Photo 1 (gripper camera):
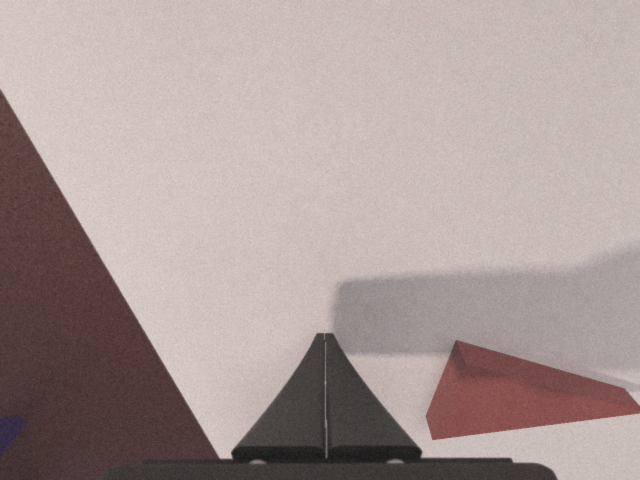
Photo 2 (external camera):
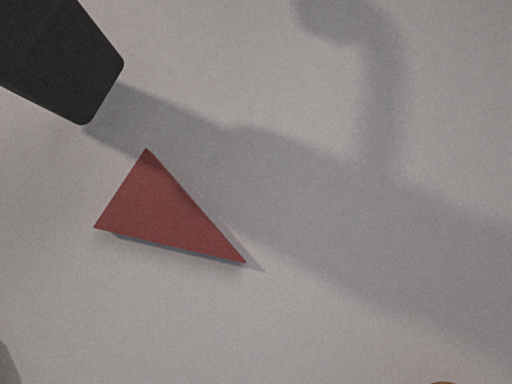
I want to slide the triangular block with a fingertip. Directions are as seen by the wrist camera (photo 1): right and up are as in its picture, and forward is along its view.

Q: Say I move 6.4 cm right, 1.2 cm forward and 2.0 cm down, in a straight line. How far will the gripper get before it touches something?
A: About 5.8 cm

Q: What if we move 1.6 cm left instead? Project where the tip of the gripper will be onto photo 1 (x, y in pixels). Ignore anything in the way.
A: (285, 337)

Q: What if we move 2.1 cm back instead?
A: (325, 355)
